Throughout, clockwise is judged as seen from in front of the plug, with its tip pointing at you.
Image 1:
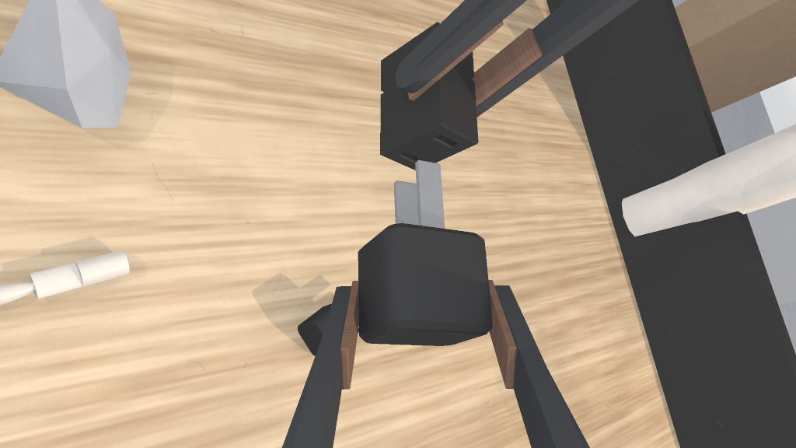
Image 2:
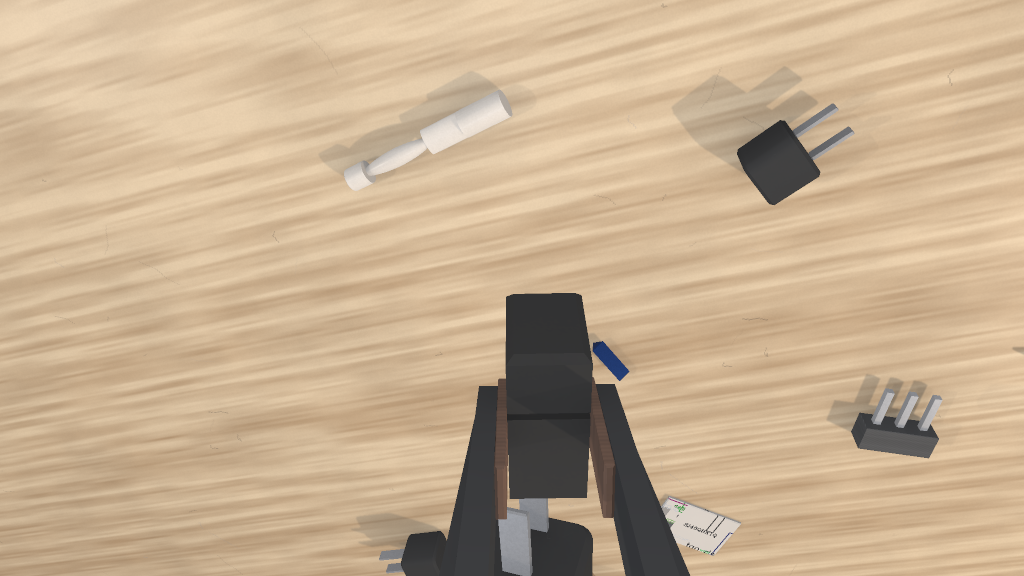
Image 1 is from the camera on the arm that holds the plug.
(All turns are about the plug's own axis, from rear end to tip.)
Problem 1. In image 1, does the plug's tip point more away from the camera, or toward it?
Away
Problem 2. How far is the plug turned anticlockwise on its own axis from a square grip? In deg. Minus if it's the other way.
26
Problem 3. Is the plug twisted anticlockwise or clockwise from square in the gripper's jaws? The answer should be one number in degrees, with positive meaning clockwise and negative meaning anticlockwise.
-26
